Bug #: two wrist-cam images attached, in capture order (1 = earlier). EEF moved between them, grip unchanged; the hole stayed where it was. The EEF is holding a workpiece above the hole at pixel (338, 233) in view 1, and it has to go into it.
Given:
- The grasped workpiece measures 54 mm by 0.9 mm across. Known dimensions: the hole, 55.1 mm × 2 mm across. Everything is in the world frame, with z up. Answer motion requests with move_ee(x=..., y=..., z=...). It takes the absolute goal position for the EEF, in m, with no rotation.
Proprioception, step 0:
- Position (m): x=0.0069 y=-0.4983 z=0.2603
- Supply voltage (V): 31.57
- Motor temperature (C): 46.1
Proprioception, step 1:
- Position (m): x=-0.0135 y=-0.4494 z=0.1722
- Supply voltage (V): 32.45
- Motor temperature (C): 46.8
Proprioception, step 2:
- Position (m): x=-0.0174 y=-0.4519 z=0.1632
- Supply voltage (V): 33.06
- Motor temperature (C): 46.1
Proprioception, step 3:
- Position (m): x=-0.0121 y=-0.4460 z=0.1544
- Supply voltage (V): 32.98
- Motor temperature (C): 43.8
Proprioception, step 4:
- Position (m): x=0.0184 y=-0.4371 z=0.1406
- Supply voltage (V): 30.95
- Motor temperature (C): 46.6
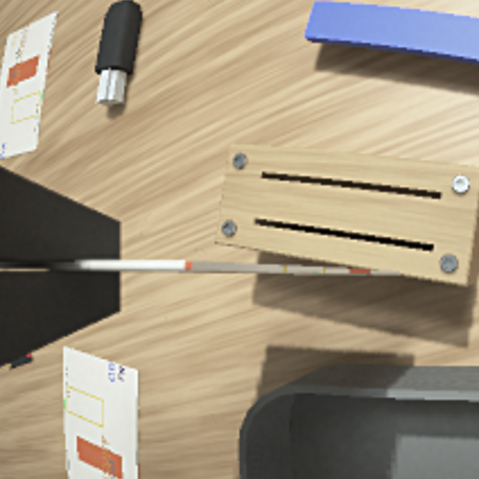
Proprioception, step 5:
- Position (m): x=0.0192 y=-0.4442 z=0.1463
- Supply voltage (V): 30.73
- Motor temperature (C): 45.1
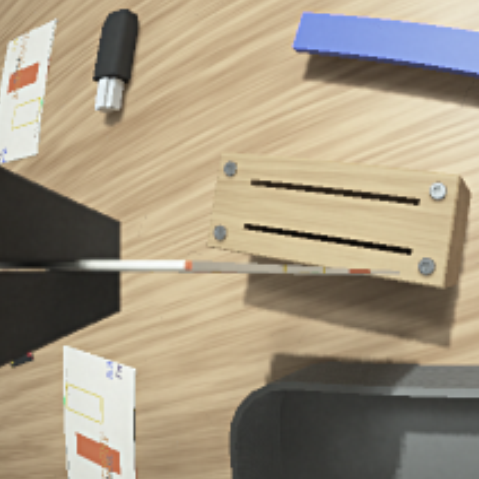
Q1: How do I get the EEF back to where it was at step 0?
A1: move_ee(x=0.0069, y=-0.4983, z=0.2603)
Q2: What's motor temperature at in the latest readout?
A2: 45.1 C
